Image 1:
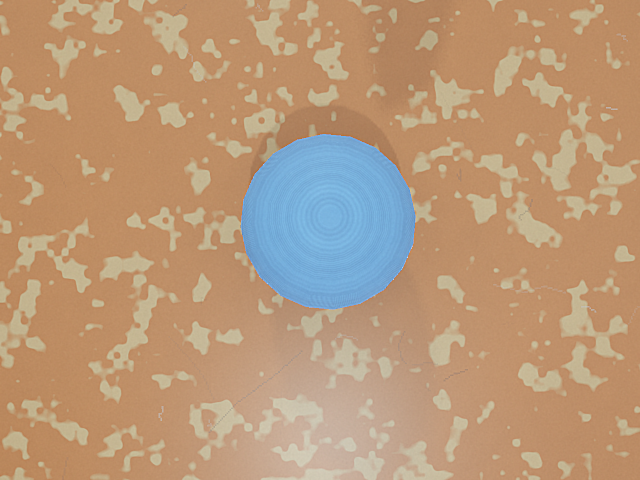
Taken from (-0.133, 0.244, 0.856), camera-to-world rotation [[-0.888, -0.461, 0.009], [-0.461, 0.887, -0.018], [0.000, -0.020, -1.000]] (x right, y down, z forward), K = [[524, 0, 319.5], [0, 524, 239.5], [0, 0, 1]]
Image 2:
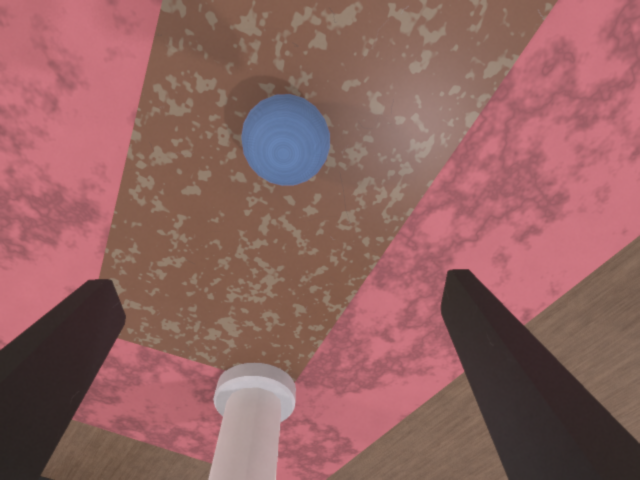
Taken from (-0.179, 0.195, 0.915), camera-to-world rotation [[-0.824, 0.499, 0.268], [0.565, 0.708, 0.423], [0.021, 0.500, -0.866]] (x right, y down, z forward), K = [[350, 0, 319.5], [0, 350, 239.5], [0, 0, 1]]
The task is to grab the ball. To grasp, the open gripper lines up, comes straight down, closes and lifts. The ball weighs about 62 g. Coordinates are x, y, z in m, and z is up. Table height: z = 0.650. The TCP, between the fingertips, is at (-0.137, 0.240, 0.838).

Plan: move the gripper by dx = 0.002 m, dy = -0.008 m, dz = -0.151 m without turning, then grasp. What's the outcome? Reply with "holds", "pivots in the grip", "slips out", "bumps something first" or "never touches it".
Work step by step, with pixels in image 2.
Open fingertips: (218, 139) and (358, 136)
Their height above the table: 0.037 m
Way in: clear.
The fingers overlap it by 0.021 m from their tips.
Width at the pads: 0.055 m
Once gripped, the pads press on it about 10° from head-on.
Weight: about 62 g
Center of mass: (286, 141), 0.004 m horizontally from the middle of where it's gripped
The pads can hold that.
Answer: holds

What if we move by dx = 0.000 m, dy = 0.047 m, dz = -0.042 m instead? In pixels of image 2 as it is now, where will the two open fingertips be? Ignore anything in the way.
(251, 304) and (456, 298)

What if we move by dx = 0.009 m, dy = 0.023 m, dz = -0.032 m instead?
(190, 293) and (420, 287)

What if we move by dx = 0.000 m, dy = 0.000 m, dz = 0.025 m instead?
(64, 372) and (480, 359)

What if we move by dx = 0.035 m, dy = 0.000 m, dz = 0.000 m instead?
(42, 350) and (339, 341)

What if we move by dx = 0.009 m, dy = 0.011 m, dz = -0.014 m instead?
(147, 304) and (419, 296)

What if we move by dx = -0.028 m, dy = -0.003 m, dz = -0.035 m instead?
(216, 187) and (481, 180)

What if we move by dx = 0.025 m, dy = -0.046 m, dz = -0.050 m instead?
(36, 160) and (284, 154)
